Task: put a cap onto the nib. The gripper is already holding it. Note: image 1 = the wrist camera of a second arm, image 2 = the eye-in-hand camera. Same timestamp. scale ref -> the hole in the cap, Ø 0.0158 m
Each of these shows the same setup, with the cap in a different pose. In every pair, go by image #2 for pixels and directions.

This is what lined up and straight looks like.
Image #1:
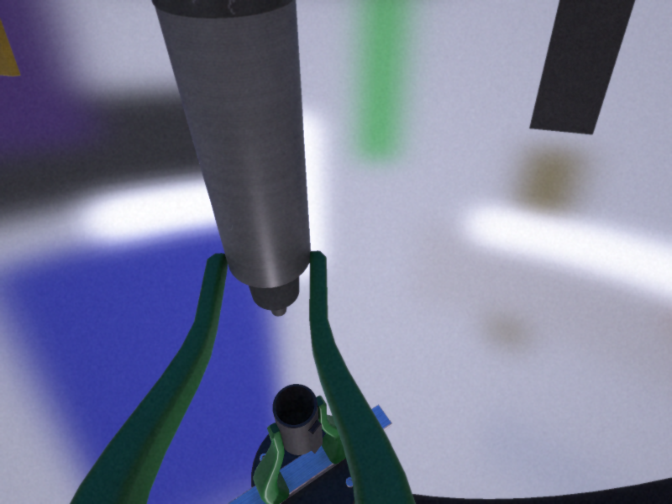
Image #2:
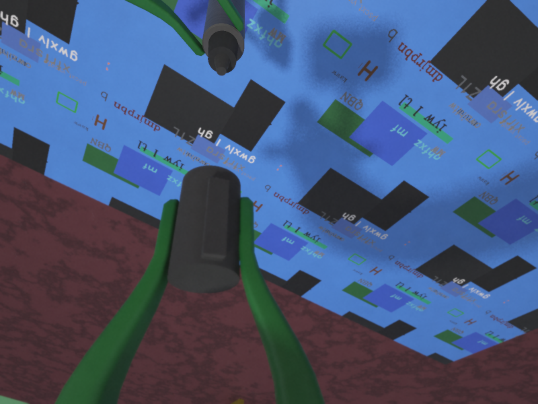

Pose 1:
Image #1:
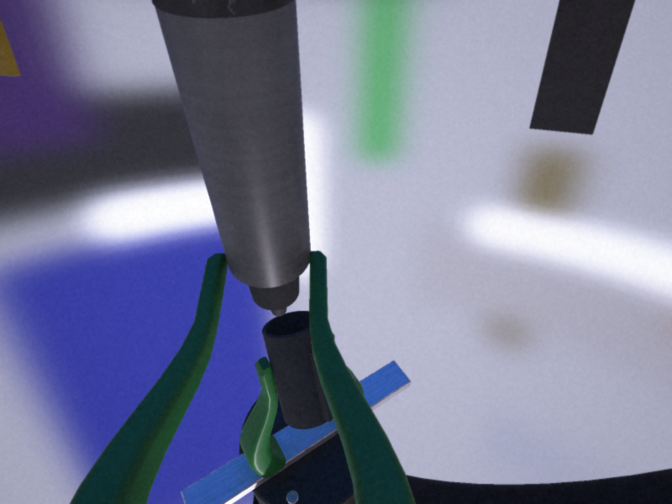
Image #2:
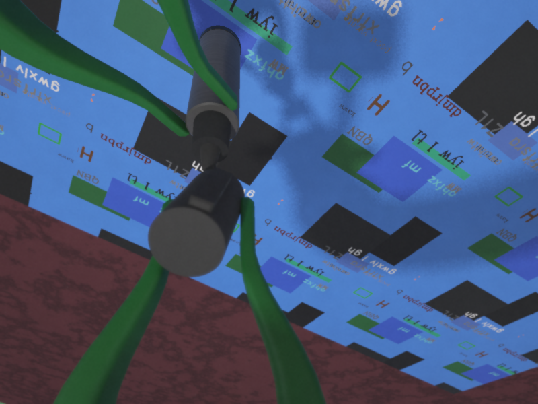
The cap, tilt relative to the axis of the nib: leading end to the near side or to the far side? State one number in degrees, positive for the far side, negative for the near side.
30
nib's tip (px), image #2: (208, 168)
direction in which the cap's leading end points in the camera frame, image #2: [0.07, -0.35, 0.93]

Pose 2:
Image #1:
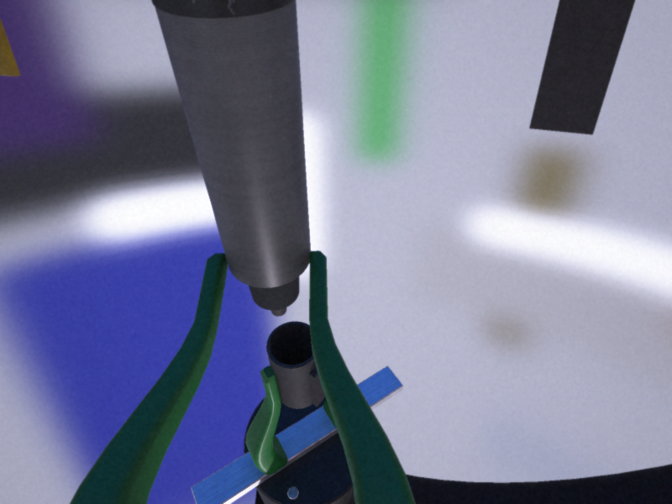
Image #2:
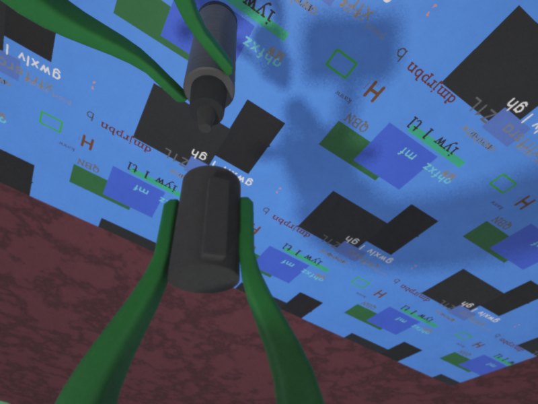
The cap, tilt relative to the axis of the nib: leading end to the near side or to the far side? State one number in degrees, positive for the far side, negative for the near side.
0
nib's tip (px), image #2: (204, 128)
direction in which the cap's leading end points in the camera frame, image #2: [-0.05, -0.79, 0.61]

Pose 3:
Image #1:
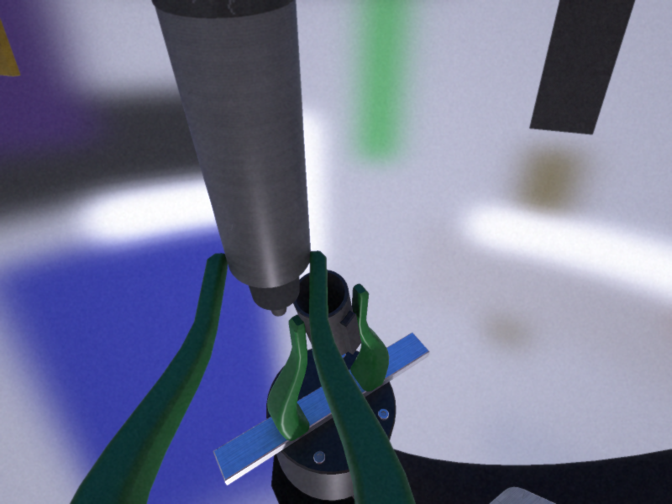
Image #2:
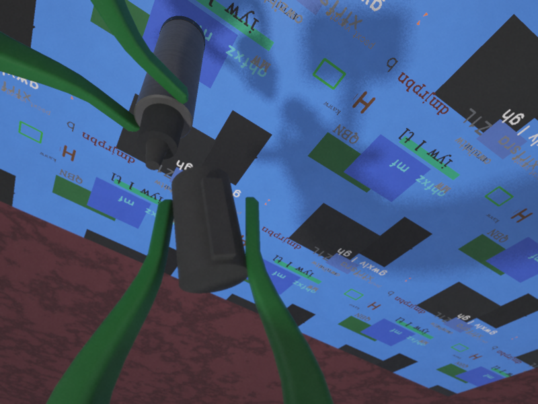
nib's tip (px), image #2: (152, 165)
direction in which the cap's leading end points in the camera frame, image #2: [-0.23, -0.80, 0.55]

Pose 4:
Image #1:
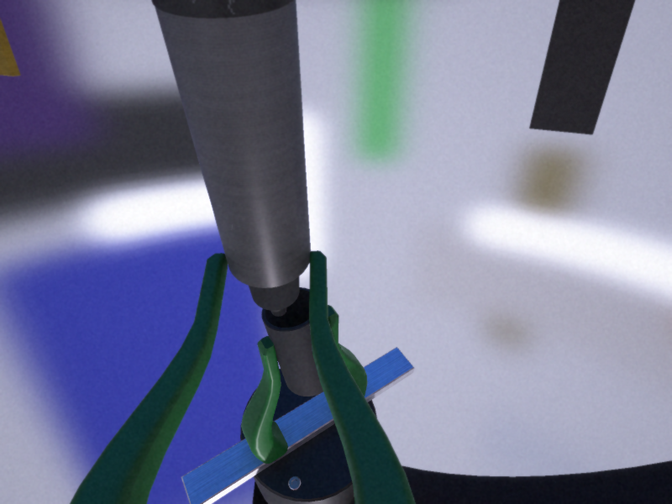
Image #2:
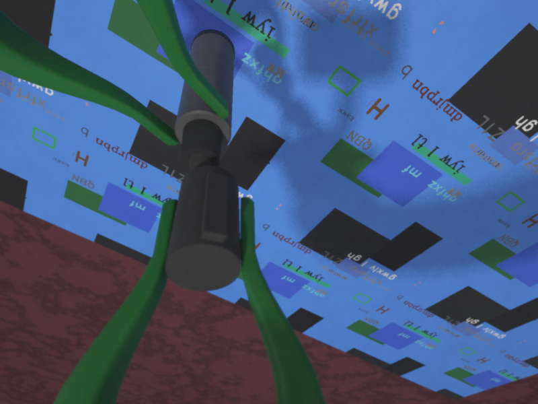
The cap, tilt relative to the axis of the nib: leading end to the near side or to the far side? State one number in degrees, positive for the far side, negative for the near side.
13
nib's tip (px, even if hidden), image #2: (197, 180)
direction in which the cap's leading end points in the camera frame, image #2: [-0.09, -0.64, 0.76]
